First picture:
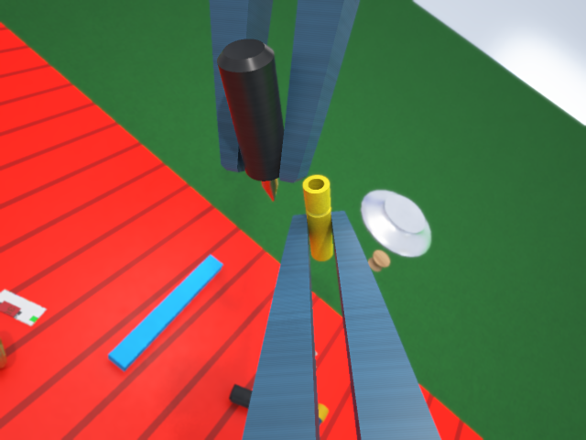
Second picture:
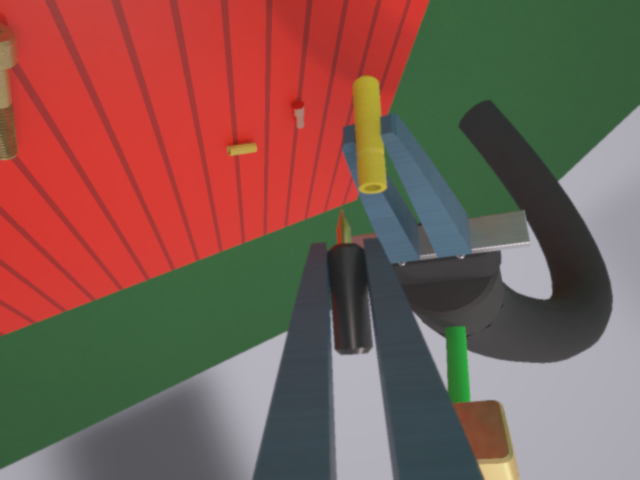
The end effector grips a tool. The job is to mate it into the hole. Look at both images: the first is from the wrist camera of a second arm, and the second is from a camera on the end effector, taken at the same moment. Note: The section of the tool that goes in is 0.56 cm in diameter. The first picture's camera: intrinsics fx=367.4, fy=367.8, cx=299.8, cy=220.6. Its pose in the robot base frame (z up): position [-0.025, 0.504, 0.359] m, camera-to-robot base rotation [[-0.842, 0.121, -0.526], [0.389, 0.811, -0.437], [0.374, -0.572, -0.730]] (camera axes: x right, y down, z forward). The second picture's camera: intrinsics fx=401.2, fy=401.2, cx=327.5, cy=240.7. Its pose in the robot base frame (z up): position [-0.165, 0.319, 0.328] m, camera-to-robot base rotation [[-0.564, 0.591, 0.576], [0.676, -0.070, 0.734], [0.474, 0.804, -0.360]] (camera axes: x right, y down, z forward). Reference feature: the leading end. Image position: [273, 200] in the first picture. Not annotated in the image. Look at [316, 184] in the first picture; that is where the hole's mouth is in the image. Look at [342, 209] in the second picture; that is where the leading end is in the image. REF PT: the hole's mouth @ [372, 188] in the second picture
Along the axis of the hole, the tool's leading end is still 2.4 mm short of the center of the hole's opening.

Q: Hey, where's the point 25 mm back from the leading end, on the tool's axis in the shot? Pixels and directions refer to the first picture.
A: [262, 144]
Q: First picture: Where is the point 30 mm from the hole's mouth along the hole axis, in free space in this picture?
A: [309, 113]
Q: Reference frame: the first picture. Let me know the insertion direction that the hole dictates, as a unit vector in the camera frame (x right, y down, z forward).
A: [0.10, 0.66, 0.75]
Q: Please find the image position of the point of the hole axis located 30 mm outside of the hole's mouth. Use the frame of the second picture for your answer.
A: [378, 271]
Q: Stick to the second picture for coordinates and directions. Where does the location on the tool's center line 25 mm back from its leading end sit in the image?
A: [347, 273]
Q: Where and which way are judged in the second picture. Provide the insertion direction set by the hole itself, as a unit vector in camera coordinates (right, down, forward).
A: [-0.03, -0.96, 0.27]
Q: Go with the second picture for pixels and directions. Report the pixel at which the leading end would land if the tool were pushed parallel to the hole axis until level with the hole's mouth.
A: [341, 203]
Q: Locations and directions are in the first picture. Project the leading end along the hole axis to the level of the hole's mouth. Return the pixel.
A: [274, 204]
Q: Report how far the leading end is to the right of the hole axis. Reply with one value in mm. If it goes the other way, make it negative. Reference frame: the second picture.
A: -11.7
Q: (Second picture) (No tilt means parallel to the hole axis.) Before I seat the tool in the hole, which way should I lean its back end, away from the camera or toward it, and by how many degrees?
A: Toward the camera, by 2 degrees.
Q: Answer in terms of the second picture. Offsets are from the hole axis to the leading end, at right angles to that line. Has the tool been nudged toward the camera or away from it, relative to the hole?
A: Away from it
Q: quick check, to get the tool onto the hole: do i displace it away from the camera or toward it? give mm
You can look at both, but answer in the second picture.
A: toward the camera, 13.4 mm
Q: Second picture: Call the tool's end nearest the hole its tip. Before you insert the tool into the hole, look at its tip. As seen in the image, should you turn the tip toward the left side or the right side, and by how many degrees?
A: The right side, 2 degrees
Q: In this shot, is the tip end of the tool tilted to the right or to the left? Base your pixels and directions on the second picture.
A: It's tilted to the left.
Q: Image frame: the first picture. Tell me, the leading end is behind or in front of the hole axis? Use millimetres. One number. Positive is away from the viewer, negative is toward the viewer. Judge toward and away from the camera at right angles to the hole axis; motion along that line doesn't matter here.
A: -7.5
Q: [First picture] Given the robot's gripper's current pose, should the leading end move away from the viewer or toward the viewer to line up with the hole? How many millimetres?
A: 7.5 mm away
